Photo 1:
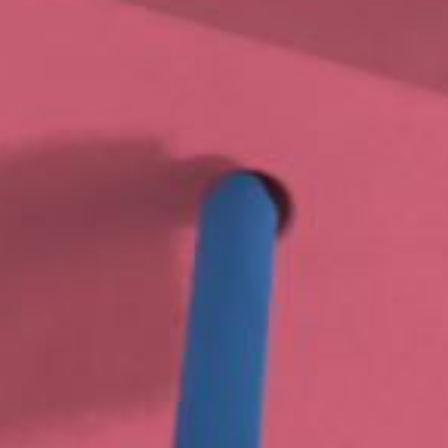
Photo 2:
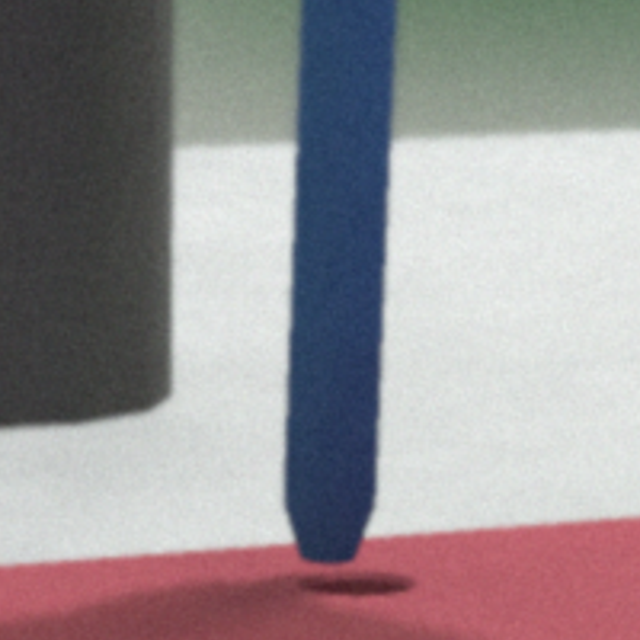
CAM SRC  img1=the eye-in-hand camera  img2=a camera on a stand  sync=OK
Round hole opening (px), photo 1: [248, 209]
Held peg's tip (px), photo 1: [240, 190]
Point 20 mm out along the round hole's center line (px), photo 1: [235, 334]
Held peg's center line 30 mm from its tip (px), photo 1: [220, 399]
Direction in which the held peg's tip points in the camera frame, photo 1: [0.00, -0.70, 0.72]
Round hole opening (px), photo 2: [357, 583]
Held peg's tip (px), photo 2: [327, 557]
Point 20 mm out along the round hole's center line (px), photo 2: [360, 311]
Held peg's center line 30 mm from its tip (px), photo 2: [343, 151]
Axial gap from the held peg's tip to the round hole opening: 0.0015 m
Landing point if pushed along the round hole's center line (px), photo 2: [327, 577]
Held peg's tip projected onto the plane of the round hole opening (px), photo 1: [241, 182]
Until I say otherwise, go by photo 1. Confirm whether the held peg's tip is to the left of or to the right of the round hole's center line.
Left
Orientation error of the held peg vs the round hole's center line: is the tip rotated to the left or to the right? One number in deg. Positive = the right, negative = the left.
0
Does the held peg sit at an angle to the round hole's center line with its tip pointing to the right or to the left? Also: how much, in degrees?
0 degrees
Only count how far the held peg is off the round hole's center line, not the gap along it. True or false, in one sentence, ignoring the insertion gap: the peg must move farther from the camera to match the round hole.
True, it must move farther from the camera.
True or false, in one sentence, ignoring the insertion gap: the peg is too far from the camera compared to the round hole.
False, it is not too far from the camera.
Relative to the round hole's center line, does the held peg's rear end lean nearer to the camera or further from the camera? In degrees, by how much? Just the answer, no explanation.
Further, 3 degrees
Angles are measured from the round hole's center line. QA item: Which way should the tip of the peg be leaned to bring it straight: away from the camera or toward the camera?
The tip should be leaned 3° away from the camera.
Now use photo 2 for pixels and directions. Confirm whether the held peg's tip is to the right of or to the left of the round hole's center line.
Left
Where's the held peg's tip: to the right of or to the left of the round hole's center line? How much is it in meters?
Left, 0.0022 m
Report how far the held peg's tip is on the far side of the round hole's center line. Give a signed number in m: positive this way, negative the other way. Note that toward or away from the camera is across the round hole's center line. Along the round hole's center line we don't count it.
0.0018
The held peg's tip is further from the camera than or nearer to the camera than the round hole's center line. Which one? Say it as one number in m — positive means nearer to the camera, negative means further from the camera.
-0.0018
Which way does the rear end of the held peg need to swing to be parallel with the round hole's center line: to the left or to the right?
Left
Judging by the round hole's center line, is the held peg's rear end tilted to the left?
No
